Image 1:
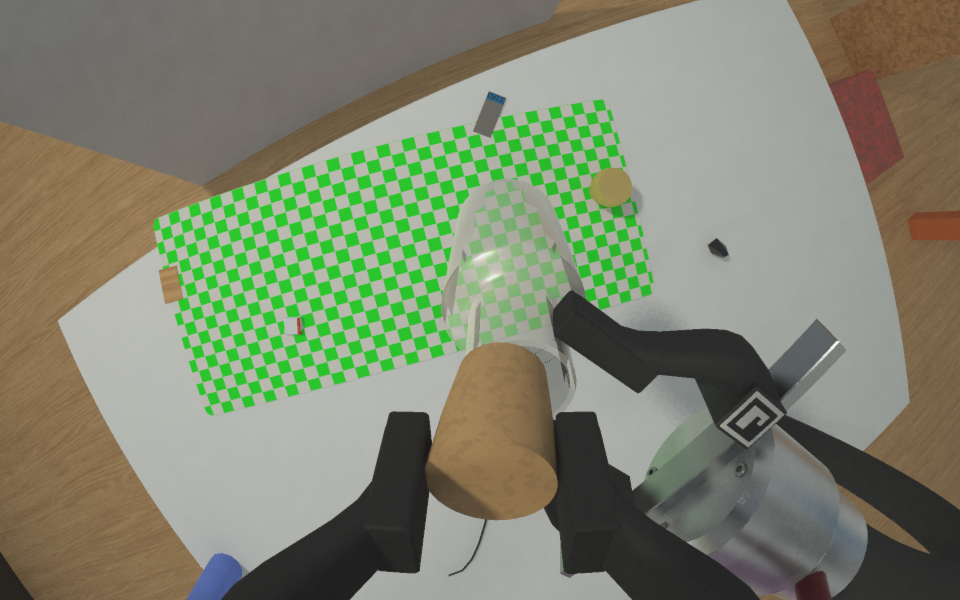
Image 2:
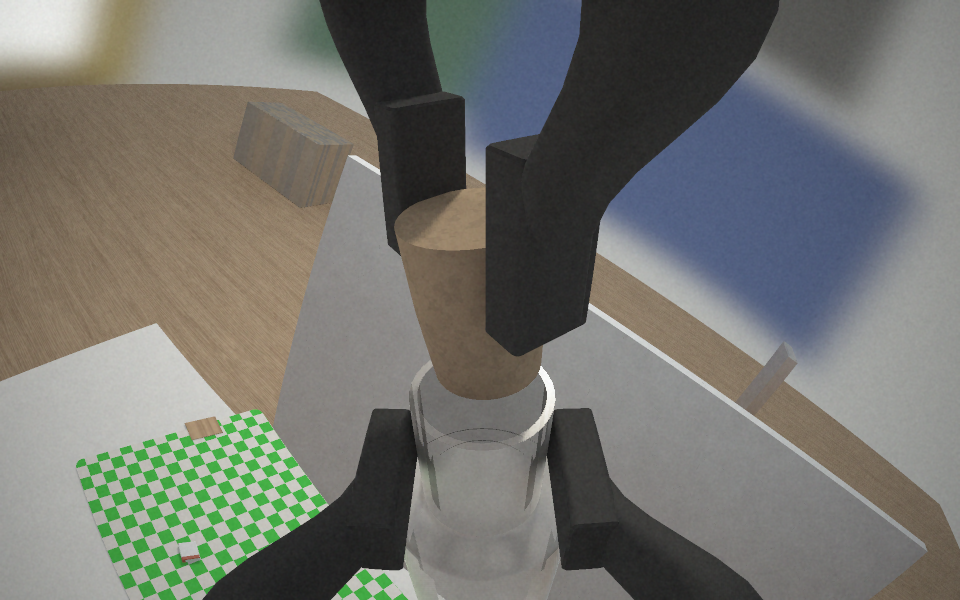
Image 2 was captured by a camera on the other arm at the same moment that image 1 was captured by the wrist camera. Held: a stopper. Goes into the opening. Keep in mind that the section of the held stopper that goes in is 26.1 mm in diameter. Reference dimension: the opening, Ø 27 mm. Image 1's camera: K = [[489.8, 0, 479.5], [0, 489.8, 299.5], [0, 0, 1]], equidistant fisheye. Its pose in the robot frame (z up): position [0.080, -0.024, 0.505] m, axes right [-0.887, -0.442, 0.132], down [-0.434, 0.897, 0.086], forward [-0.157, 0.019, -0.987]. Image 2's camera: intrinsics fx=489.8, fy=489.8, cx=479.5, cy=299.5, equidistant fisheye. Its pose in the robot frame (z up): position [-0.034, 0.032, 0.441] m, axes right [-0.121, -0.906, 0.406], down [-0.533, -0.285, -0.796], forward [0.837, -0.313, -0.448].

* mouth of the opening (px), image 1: (520, 387)
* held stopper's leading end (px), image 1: (502, 378)
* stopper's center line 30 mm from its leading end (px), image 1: (491, 468)
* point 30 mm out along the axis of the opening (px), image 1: (525, 471)
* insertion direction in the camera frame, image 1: [0.02, -0.47, 0.88]
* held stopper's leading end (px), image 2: (487, 362)
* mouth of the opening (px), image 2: (482, 392)
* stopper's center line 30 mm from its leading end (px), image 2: (473, 236)
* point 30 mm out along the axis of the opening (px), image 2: (481, 268)
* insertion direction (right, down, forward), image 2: [0.00, 0.82, 0.58]
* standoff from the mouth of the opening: 2 mm
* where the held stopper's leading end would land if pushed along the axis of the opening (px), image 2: (487, 370)
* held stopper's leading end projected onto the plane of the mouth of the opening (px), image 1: (502, 373)
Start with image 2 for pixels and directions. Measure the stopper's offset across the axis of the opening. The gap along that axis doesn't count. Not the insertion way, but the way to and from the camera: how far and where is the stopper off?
7 mm too far from the camera
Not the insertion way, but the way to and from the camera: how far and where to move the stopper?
7 mm closer to the camera
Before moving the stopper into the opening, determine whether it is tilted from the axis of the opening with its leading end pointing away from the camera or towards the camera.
towards
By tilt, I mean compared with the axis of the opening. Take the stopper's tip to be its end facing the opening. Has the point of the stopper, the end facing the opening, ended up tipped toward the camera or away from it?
Toward the camera
